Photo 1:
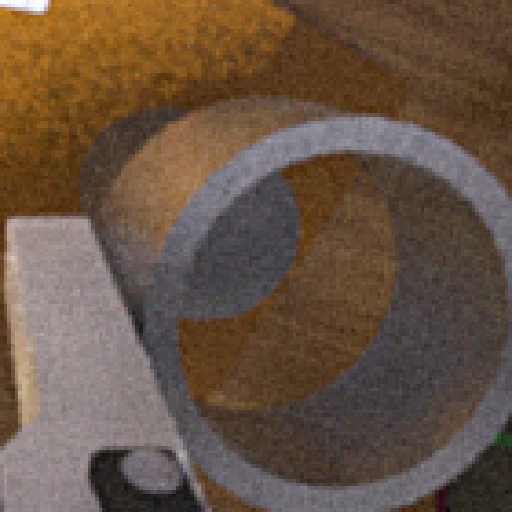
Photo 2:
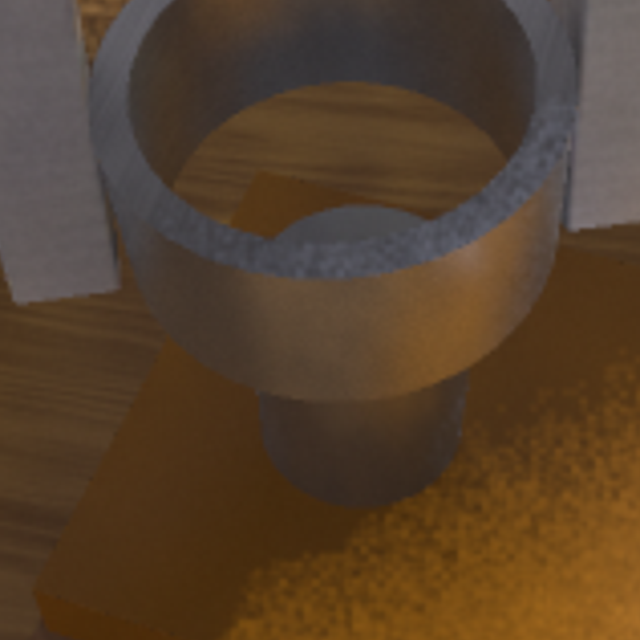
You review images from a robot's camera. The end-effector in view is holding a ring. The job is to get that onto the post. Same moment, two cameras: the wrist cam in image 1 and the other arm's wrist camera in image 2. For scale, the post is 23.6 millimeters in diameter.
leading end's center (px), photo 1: [256, 268]
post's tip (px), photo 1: [209, 233]
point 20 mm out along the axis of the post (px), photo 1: [271, 292]
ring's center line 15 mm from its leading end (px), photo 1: [323, 308]
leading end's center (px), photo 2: [343, 215]
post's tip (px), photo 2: [364, 288]
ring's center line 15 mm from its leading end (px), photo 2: [334, 111]
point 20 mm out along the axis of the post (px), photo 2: [368, 148]
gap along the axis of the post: 10.5 mm
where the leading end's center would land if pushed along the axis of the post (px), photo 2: [343, 285]
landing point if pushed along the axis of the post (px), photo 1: [225, 239]
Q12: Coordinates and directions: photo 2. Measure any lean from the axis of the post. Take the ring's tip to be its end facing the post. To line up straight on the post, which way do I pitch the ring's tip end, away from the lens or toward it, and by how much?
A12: Toward the lens, 6°
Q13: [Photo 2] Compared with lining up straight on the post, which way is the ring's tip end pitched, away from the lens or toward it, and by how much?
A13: Away from the lens, 6°
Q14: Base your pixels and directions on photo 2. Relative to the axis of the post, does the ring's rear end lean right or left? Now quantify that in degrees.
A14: left, 3°
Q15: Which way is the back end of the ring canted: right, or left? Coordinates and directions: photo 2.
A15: It's canted left.
